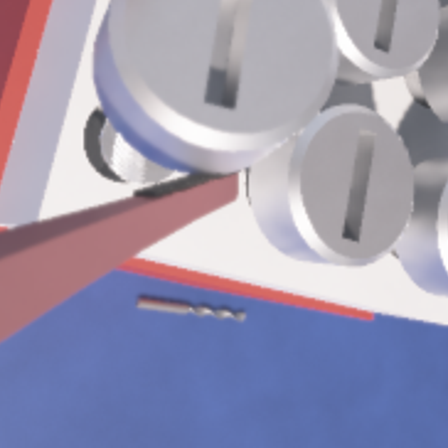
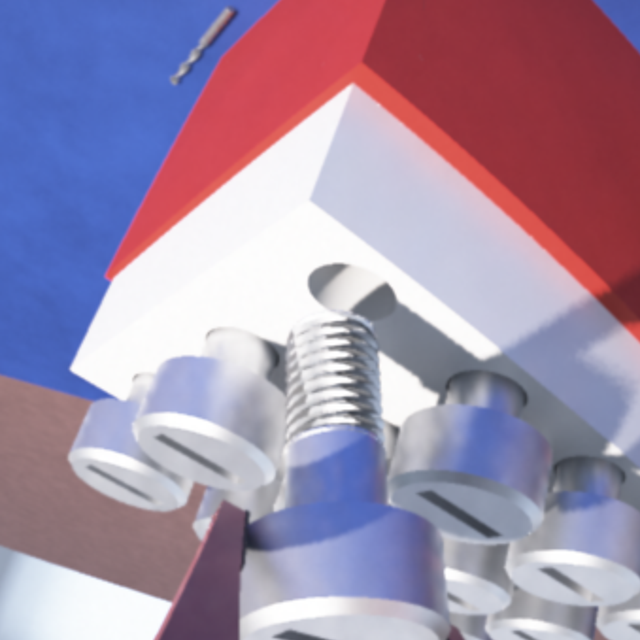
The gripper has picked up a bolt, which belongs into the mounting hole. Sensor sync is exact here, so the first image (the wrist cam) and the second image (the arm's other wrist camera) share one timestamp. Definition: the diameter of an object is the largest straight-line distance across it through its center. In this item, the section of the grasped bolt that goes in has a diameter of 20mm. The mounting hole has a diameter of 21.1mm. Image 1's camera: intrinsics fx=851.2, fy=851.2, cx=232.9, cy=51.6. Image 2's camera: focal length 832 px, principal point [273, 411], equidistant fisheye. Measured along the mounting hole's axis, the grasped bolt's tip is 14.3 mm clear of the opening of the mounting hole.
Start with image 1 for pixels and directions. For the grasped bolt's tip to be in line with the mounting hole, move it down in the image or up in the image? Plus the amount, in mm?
1.4 mm up
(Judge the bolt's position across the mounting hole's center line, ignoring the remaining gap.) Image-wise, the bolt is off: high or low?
Low
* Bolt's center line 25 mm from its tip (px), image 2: [335, 436]
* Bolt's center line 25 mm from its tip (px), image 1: [167, 110]
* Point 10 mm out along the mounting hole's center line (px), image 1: [141, 136]
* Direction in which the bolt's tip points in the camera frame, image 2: [0.02, -0.82, 0.57]
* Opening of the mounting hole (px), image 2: [351, 293]
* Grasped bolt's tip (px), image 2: [332, 338]
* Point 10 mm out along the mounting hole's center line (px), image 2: [340, 328]
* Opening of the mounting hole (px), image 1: [124, 139]
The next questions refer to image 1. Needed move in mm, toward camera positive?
-2.0 mm
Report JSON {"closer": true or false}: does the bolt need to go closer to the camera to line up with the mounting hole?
{"closer": false}
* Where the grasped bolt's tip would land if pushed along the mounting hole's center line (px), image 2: [348, 286]
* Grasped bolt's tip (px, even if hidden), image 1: [142, 142]
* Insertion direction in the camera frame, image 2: [0.29, -0.85, 0.44]
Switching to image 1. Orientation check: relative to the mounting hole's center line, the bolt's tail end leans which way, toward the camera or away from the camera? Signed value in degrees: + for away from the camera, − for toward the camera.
-11
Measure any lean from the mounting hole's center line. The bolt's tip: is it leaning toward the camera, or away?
away
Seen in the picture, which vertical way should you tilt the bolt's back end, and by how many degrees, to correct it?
Down, 14°
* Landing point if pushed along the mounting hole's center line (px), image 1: [117, 145]
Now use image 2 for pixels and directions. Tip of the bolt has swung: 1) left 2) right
1
